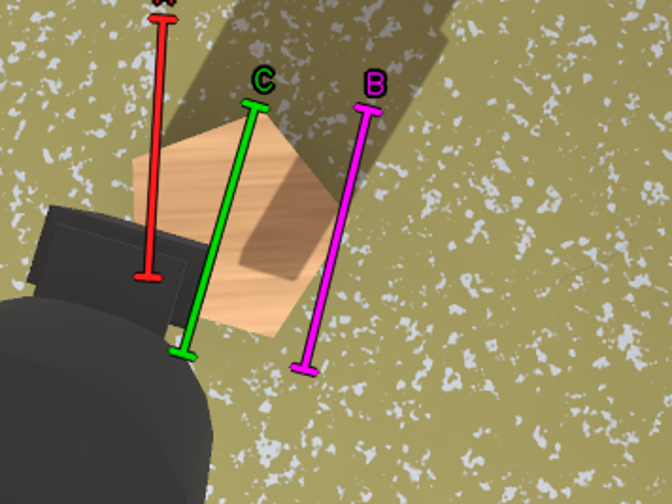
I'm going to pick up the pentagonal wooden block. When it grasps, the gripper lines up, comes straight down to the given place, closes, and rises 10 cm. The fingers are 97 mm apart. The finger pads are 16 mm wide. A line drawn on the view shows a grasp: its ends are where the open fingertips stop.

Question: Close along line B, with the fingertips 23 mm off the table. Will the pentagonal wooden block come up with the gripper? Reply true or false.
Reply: false
